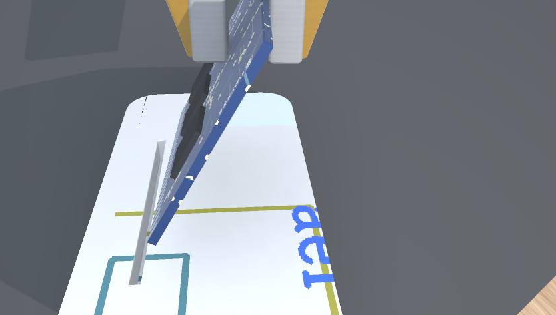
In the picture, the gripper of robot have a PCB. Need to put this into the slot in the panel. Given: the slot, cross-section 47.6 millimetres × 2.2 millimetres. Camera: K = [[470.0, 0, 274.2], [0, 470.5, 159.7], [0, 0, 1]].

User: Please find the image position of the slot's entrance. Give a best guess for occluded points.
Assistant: (150, 199)
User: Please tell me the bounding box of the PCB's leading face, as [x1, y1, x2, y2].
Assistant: [147, 113, 186, 244]
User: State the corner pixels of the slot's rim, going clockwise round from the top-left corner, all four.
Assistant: (157, 140), (166, 140), (140, 284), (128, 285)
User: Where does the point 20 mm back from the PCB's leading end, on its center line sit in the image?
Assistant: (211, 92)
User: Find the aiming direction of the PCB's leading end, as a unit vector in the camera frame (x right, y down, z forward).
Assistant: [-0.50, 0.73, 0.47]
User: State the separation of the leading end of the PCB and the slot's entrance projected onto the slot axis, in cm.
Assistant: 0.81
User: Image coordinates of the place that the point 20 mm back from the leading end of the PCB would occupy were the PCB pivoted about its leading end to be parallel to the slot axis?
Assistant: (159, 82)
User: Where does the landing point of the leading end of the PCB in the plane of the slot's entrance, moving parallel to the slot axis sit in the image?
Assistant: (174, 196)
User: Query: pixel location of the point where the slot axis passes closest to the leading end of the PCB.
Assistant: (145, 169)
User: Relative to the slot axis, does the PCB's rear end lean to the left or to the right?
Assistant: Right
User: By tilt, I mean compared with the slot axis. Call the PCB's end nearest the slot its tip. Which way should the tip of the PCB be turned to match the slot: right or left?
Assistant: Right
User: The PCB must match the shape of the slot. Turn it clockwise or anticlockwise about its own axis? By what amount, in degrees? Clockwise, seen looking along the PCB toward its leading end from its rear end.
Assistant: 3° anticlockwise
